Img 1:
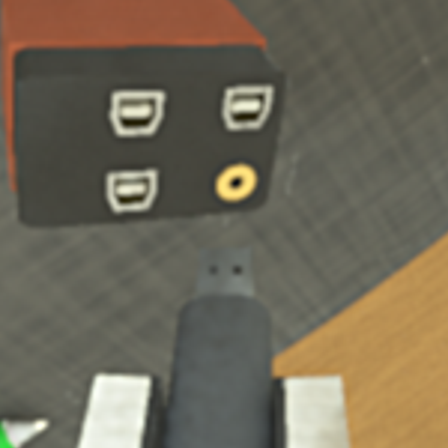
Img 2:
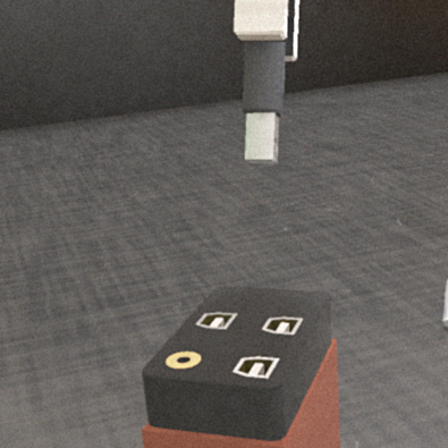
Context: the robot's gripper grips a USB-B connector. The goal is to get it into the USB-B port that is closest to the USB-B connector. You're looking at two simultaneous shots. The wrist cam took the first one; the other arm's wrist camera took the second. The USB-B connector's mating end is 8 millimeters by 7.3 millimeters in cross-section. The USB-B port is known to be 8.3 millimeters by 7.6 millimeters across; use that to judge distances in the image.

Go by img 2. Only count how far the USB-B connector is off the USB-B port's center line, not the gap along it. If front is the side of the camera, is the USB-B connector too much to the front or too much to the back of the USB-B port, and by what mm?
Too much to the front, 3.0 mm.
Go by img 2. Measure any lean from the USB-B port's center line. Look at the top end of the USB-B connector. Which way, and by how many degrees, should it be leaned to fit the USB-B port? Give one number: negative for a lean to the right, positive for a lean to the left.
+6°
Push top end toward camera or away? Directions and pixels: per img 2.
toward
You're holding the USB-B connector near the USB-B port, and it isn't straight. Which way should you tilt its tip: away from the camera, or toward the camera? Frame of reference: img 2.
away
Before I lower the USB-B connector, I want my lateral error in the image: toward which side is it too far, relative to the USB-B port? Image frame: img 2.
The left.
